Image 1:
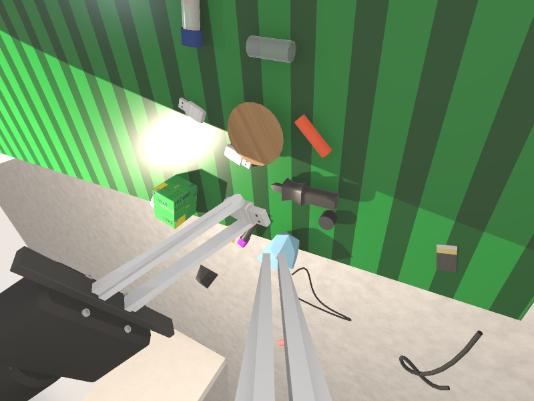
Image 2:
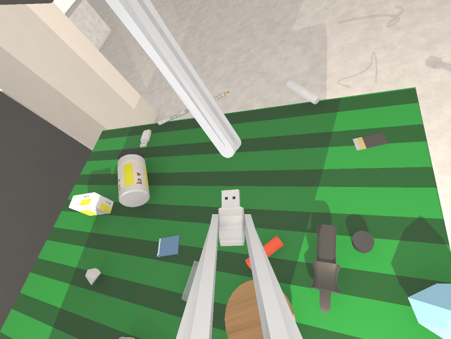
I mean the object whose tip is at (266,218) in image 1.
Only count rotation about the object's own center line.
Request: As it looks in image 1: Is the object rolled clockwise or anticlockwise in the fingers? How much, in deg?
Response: clockwise, 13°

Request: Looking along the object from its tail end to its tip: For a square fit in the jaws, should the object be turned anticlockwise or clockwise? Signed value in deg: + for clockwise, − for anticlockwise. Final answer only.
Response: 13

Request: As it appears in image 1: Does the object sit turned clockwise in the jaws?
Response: yes
